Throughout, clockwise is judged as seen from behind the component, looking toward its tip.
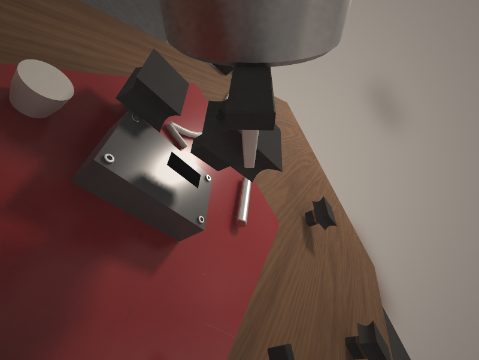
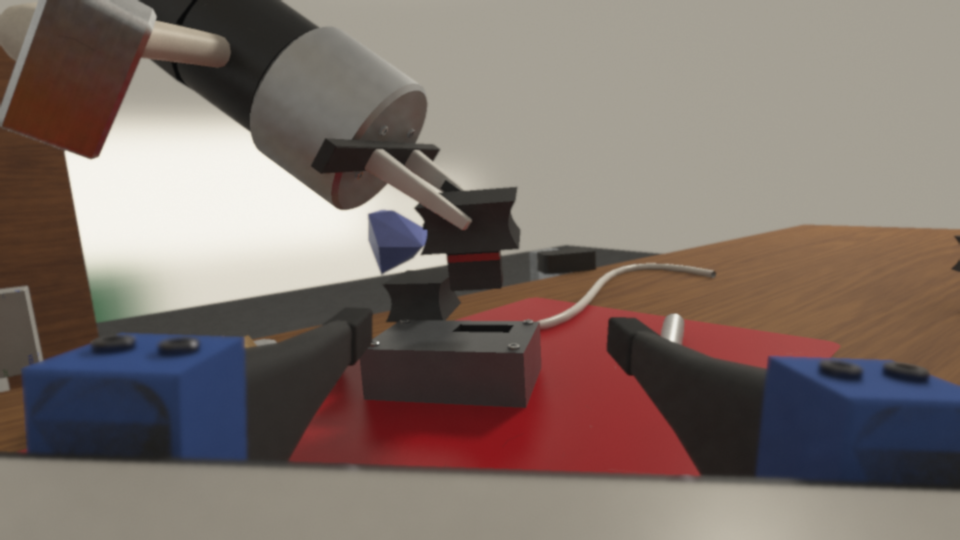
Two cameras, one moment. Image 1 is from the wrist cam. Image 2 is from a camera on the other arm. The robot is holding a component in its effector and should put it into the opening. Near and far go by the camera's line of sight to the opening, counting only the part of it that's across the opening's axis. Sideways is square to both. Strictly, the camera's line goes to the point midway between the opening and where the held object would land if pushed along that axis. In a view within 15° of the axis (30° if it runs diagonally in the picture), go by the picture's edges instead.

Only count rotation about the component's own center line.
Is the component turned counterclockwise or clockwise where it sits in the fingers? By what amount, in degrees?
Counterclockwise, 8°
